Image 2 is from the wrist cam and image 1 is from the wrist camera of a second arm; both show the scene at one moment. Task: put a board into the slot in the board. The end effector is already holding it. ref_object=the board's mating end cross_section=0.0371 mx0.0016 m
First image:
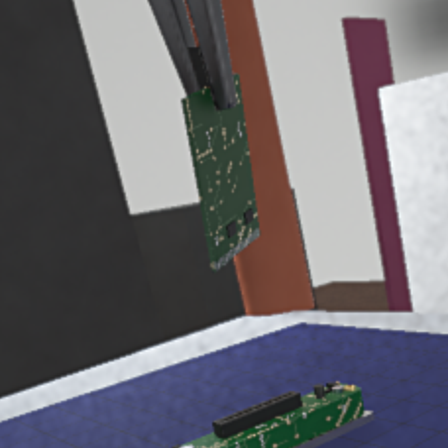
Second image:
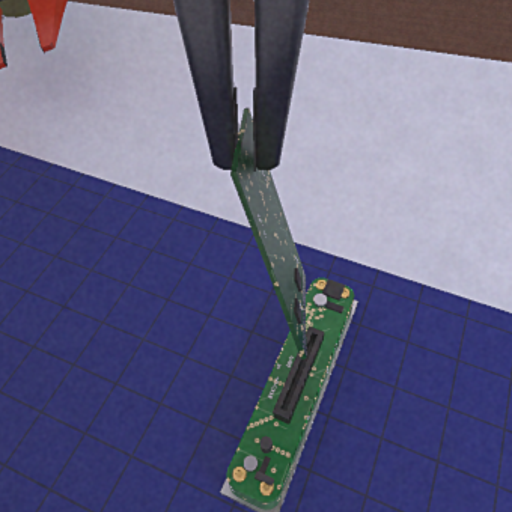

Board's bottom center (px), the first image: (237, 252)
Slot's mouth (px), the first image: (257, 406)
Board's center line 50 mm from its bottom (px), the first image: (219, 136)
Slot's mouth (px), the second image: (300, 369)
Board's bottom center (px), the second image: (303, 314)
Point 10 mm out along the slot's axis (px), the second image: (300, 359)
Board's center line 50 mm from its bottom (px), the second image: (260, 194)
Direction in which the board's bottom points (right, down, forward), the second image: [0.28, 0.80, 0.52]
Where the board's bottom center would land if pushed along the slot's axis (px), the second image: (299, 391)
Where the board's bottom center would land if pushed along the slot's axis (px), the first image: (270, 398)
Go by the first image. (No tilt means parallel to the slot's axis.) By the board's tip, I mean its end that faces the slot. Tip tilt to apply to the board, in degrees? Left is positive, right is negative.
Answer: -3°
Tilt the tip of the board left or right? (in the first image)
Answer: Right
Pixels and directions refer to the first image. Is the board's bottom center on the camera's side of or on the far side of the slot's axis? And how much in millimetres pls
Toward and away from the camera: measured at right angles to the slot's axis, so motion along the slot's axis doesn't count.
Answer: Far side, 8 mm
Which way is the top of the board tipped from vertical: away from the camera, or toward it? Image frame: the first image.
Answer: toward
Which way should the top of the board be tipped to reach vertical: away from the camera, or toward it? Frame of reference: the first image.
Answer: away
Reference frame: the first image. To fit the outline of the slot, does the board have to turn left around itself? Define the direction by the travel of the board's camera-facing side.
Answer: Yes
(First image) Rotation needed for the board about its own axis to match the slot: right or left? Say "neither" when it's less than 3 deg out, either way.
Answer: Left
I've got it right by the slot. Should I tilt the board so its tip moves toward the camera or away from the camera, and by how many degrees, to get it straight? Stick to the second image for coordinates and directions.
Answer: Tip away from the camera, 14°
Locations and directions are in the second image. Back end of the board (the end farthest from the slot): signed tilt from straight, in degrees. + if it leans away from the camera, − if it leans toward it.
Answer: 14°
